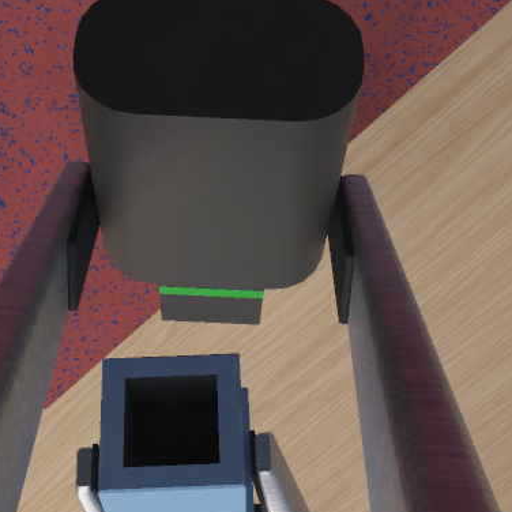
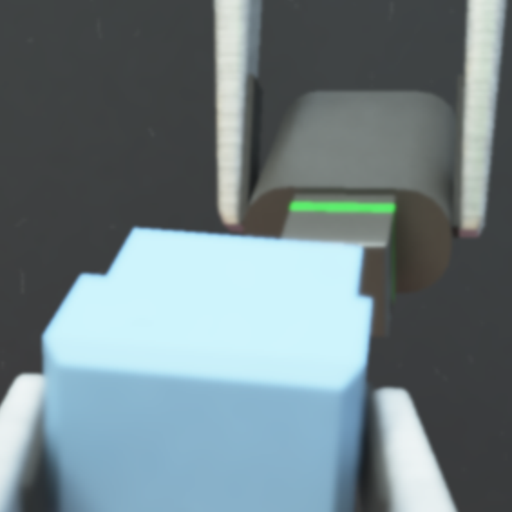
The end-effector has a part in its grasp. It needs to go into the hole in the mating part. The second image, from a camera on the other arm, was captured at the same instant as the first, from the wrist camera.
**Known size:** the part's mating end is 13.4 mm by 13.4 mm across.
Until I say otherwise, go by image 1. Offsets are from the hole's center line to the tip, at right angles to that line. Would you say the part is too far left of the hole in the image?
No
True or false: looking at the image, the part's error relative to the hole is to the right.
True
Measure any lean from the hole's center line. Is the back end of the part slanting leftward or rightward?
It slants rightward.
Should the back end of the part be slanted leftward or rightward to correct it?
It should be slanted leftward.
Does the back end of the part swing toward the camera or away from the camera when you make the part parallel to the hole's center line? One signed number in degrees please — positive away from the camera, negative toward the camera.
+5.6
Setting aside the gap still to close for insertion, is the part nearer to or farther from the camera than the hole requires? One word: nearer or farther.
farther
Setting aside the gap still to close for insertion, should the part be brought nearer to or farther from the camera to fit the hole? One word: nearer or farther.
nearer
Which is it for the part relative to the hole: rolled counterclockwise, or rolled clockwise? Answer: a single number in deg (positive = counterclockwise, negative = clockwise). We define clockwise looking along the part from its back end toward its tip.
-4.4
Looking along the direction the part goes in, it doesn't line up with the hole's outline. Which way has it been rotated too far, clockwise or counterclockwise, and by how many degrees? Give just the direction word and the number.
clockwise 4.4
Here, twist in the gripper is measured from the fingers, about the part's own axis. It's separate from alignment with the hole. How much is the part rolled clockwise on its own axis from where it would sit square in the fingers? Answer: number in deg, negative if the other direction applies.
0.0
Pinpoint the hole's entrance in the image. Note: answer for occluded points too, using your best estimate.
(171, 419)
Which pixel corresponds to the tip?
(212, 279)
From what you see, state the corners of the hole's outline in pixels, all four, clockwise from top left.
(124, 378), (217, 374), (219, 463), (123, 467)
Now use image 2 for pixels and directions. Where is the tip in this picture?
(334, 290)
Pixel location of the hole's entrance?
(243, 341)
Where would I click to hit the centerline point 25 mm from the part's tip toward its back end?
(352, 211)
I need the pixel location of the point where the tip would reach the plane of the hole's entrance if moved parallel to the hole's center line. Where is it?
(314, 405)
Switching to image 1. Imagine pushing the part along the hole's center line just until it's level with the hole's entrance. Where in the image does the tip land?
(218, 379)
